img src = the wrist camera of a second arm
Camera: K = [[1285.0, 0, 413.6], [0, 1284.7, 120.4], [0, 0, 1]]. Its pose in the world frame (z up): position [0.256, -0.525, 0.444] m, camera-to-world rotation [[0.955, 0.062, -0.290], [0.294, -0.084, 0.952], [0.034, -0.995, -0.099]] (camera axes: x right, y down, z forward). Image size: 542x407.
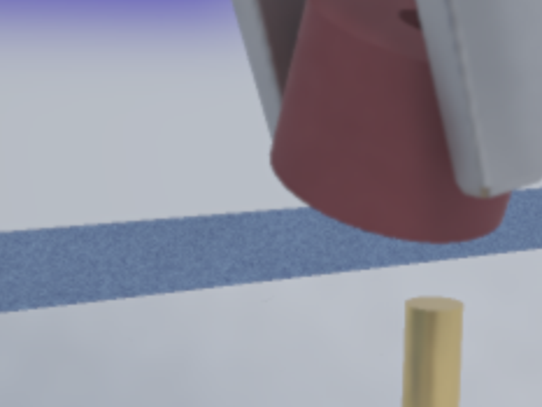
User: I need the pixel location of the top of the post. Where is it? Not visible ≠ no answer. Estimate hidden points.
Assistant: [434, 303]
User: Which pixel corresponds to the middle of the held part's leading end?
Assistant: [387, 183]
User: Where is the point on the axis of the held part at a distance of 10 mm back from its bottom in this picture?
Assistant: [408, 108]
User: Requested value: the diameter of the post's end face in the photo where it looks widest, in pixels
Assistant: 58 px
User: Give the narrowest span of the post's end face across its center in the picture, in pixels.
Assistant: 14 px
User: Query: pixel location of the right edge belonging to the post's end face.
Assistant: [463, 304]
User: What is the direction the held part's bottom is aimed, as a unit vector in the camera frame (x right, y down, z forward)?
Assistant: [-0.26, 0.90, 0.36]
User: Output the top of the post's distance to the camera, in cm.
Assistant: 15.7 cm
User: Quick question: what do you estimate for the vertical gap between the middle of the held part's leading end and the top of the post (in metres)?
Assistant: 0.0144 m
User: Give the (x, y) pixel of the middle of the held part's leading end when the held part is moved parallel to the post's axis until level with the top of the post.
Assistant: [383, 301]
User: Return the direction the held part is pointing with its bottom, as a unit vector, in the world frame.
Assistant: [-0.29, 0.19, -0.94]
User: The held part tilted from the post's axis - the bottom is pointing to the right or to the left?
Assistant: left
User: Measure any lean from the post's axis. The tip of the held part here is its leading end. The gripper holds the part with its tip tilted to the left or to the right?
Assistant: The tip is tilted to the left.
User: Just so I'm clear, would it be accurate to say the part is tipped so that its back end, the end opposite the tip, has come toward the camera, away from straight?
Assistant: Yes
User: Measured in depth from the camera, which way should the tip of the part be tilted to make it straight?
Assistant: Toward the camera
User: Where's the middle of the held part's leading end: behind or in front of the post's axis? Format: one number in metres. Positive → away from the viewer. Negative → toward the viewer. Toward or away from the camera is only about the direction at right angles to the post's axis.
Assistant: 0.0002
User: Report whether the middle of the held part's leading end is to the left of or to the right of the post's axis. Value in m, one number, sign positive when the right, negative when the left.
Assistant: -0.0061
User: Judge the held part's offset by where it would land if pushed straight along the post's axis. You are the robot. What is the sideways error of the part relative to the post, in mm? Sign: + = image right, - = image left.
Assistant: -6.1 mm
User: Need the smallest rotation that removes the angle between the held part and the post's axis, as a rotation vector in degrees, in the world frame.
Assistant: [-11, -17, 0]
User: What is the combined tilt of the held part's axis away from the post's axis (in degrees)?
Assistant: 20°
